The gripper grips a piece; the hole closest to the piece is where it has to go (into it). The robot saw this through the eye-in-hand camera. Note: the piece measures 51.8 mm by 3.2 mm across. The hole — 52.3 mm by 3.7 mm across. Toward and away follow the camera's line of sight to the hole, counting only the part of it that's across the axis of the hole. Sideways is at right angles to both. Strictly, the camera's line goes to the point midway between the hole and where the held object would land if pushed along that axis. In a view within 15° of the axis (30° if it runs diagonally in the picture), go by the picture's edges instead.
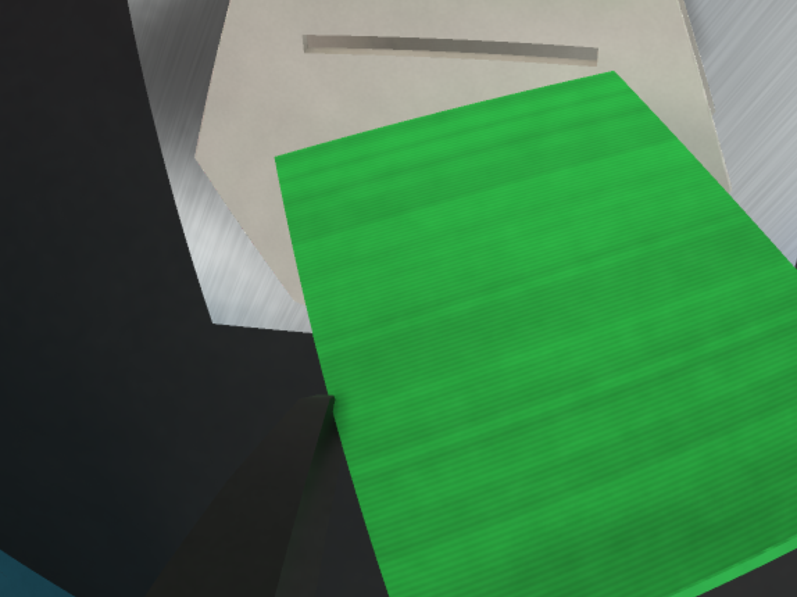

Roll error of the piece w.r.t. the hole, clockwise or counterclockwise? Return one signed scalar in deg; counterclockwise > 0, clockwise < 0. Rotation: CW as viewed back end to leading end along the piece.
5
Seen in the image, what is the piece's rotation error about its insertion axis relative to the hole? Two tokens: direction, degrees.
anticlockwise 5
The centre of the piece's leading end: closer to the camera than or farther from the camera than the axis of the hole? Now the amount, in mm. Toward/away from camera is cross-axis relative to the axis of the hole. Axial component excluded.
3 mm closer
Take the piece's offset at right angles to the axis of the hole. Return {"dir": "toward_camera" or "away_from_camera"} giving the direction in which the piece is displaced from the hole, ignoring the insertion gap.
{"dir": "toward_camera"}
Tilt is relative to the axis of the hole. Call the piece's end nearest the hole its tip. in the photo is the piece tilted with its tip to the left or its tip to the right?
left
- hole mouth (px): (446, 48)
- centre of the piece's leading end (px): (450, 117)
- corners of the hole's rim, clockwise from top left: (301, 34), (598, 47), (597, 66), (304, 53)
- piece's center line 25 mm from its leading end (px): (507, 219)
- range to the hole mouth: 14.2 cm
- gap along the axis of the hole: 26 mm
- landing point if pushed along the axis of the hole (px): (475, 42)
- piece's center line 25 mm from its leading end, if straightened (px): (418, 224)
